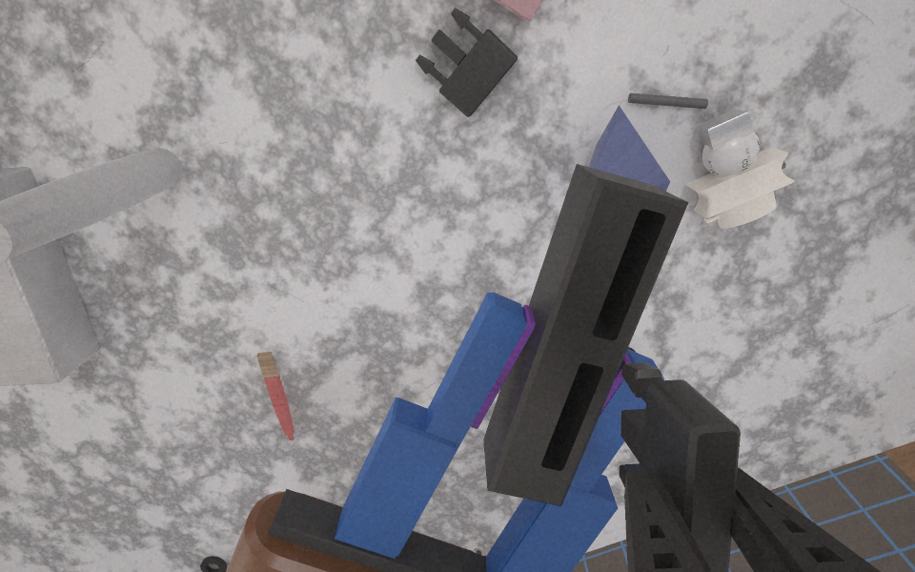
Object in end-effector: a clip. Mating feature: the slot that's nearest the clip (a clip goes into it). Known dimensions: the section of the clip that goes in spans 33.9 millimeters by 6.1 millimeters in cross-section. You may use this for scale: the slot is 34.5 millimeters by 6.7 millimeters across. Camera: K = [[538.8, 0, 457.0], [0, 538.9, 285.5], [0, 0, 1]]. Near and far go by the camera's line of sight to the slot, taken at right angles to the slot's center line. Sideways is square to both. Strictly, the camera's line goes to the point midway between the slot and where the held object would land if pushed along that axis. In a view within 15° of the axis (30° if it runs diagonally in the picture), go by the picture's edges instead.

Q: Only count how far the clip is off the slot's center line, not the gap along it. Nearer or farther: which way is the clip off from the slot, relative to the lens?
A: Nearer

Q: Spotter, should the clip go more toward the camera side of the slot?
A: No

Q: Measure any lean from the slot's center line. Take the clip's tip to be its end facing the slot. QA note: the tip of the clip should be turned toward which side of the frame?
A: Right

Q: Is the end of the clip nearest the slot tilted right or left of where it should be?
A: left

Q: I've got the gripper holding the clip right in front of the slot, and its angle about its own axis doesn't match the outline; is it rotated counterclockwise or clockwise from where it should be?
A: It's rotated 17° counterclockwise from where it should be.

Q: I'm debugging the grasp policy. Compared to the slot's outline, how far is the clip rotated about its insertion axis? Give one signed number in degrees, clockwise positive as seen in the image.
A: -17°

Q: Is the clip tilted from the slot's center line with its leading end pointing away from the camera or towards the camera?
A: Away

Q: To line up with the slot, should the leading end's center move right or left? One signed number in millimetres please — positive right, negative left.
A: -14.2

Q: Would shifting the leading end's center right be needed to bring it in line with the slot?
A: No

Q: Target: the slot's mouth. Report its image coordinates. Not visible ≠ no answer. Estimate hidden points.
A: (571, 419)

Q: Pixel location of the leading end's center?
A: (632, 421)

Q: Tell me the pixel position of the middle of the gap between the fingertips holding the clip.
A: (681, 481)

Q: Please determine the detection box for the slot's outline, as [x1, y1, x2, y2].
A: [540, 362, 604, 471]

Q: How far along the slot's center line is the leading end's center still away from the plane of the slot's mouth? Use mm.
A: 12.9 mm

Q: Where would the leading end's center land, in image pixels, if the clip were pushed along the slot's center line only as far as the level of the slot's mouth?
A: (617, 393)

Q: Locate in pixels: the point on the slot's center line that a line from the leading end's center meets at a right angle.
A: (581, 448)

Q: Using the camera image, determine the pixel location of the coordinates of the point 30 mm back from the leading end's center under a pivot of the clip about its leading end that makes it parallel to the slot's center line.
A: (680, 510)
